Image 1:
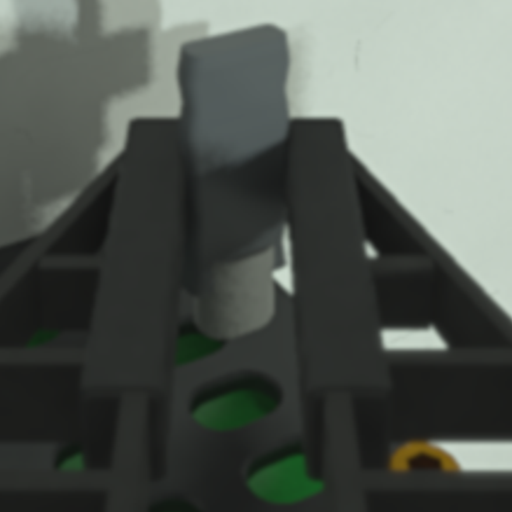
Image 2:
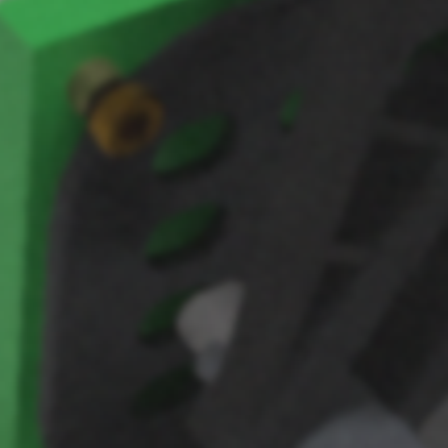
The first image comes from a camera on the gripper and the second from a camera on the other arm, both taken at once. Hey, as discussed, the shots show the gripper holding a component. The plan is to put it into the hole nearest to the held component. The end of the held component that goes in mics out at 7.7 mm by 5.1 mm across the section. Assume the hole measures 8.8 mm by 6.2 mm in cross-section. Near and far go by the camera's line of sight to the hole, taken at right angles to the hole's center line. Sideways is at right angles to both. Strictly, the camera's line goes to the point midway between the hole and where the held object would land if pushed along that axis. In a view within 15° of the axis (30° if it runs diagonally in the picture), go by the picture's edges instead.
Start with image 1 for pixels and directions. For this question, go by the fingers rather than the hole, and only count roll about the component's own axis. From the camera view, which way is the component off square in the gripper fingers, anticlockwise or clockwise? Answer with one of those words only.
anticlockwise
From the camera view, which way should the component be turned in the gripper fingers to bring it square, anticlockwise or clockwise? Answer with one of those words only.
clockwise
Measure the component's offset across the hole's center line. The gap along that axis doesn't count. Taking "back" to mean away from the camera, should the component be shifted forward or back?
forward
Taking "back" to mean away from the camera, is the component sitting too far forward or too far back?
too far back
